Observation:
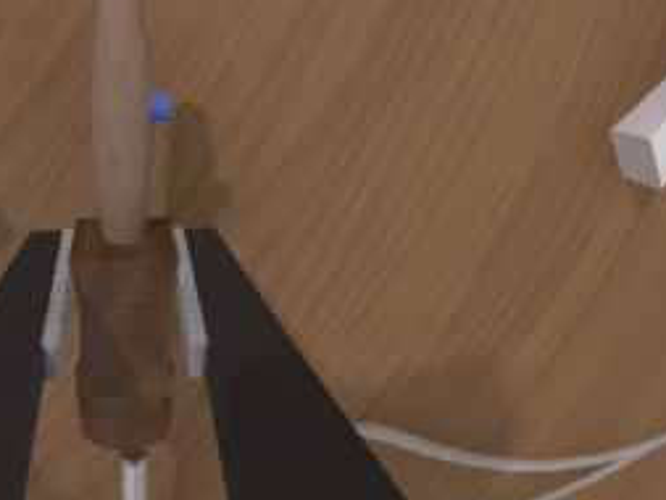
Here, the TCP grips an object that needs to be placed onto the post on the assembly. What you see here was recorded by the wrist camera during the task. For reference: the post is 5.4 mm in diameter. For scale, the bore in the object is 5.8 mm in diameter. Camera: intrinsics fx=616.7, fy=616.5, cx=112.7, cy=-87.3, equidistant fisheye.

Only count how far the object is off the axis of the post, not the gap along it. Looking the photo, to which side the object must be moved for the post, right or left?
Right
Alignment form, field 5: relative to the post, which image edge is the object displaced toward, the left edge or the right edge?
Left edge
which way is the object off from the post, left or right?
left
